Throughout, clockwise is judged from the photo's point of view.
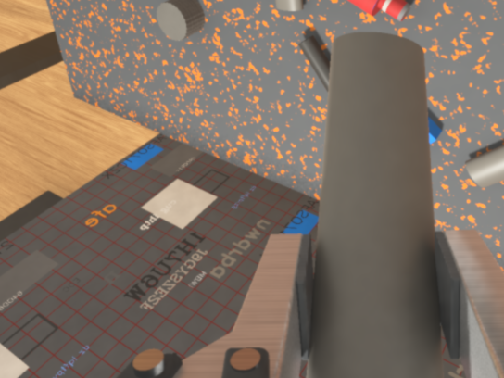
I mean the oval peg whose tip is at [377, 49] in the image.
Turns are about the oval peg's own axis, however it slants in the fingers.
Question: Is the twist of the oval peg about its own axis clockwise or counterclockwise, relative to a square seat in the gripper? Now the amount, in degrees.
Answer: Clockwise, 11 deg
